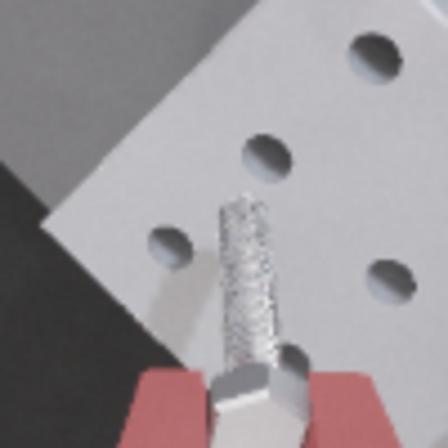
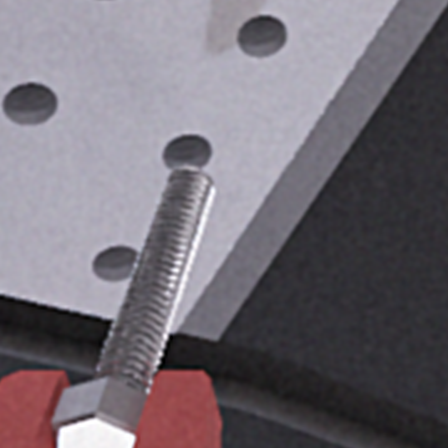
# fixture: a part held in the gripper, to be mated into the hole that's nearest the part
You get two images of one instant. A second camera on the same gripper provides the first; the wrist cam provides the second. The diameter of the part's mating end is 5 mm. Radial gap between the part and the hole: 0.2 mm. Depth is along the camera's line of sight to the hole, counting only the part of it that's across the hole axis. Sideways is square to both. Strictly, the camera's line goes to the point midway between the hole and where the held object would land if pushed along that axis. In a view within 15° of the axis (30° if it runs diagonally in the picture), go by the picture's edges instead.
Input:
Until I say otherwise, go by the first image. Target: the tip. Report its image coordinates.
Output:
x=243, y=215

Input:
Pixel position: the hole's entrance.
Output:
x=266, y=158

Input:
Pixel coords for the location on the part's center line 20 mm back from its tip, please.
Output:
x=251, y=332

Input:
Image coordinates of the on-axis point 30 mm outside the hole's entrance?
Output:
x=144, y=309

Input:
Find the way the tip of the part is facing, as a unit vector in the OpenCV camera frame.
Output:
[0.02, -0.52, 0.85]

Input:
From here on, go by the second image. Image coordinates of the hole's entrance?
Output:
x=187, y=153

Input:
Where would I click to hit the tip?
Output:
x=191, y=182

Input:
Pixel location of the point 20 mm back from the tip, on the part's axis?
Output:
x=142, y=323

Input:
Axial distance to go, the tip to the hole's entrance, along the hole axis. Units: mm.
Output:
7.8 mm

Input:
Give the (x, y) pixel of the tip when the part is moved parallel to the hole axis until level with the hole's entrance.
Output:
x=178, y=138

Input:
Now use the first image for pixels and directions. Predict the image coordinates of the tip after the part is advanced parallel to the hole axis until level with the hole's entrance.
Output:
x=270, y=180

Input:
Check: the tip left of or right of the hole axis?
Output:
right

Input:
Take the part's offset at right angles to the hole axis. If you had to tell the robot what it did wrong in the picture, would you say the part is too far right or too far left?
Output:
I'd say it's too far right.

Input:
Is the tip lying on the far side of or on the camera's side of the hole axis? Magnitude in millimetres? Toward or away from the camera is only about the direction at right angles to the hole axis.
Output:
1.7 mm to the far side

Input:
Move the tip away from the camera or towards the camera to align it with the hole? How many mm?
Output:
1.7 mm towards

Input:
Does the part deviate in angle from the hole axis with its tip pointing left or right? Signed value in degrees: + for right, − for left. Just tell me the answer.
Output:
-19
